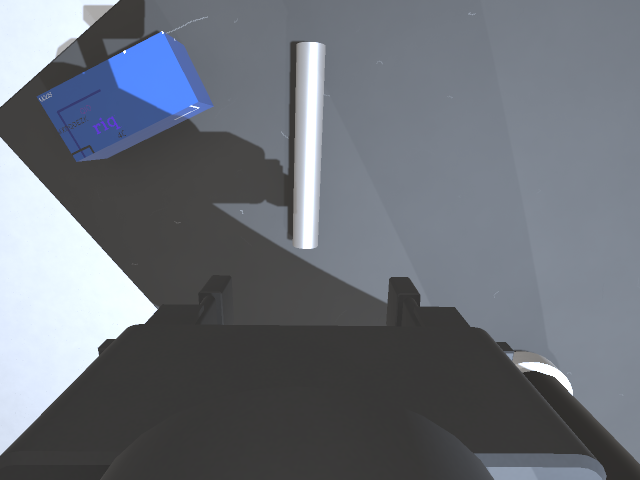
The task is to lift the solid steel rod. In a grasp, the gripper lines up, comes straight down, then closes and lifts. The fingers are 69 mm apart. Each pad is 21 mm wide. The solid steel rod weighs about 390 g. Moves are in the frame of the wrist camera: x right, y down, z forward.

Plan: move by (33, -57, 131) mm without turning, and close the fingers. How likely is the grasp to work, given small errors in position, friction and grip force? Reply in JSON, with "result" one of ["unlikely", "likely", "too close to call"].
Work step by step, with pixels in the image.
Open fingertips: (312, 201) and (399, 203)
Their height above the table: 10 mm
Way in: a finger hits the solid steel rod at (306, 189).
Answer: {"result": "unlikely"}

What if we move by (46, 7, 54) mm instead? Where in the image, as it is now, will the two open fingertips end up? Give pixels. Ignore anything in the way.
(331, 297) and (447, 298)

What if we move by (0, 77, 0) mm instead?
(232, 472) and (387, 473)
